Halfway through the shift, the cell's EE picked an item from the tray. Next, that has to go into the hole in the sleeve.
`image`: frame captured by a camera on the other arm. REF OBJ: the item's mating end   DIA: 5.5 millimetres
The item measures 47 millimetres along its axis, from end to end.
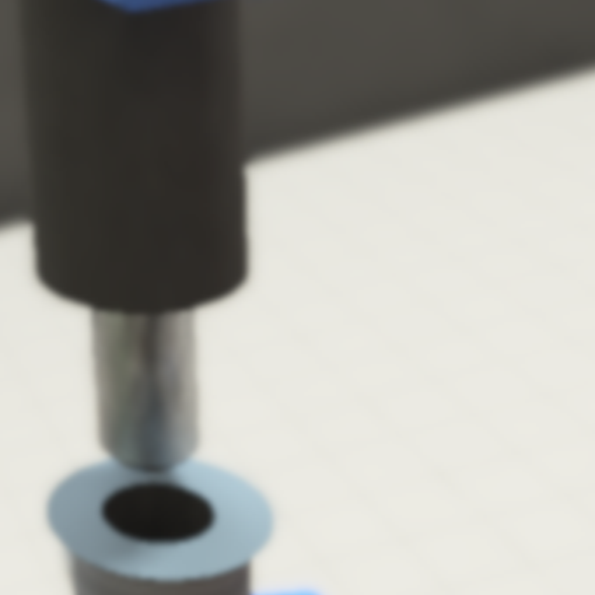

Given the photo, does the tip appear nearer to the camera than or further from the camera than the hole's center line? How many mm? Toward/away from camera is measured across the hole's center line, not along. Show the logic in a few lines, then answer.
Tip at [149, 453], hole at [157, 513]
Gap along the axis ≈ 1.7 mm
Pushed straight in, it lands at [150, 480]
Its miss has a component of 32.7 px further from the camera
Scale that way ≈ 10.25 px/mm
Offset = 32.7 / 10.25 = 3.2 mm
So: 3.2 mm further
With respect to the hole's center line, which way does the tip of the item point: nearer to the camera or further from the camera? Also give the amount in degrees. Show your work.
If it were straight, the item would be seen about 60° from end-on
It's seen about 59° from end-on
Its back end leans 60 - 59 = 1° nearer to the camera, so its tip points further from the camera
So: 1° further
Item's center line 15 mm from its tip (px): [136, 197]
